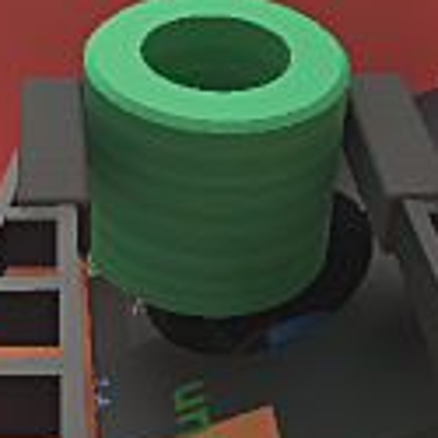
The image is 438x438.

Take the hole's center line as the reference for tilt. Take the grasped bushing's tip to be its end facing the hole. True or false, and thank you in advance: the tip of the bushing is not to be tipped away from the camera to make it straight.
True
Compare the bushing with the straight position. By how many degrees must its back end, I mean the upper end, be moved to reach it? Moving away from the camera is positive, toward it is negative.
+5.3°
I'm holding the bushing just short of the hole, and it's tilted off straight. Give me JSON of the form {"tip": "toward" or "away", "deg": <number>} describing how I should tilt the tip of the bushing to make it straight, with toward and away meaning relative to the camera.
{"tip": "toward", "deg": 5.3}
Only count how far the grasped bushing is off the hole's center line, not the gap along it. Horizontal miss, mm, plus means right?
-4.4 mm
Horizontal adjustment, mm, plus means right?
4.4 mm
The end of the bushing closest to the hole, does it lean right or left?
It leans left.
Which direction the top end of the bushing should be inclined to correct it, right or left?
It should be inclined to the left.
